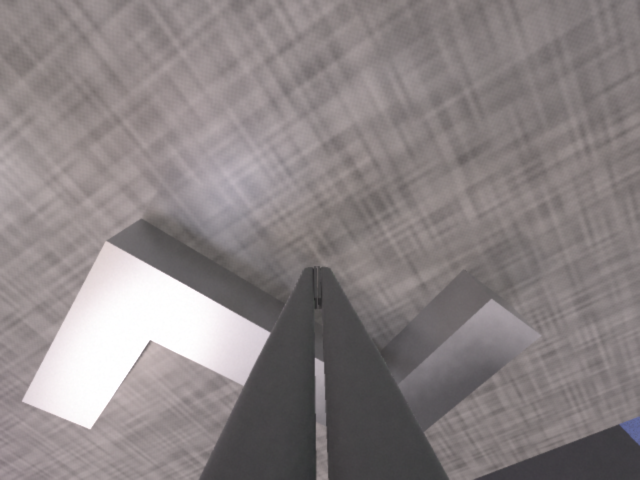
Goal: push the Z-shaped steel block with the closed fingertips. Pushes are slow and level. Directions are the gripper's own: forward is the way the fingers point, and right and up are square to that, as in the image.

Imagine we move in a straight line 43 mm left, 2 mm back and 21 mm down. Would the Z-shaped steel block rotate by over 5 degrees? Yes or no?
Yes

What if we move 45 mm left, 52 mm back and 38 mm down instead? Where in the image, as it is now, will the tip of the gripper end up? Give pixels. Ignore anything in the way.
(174, 475)
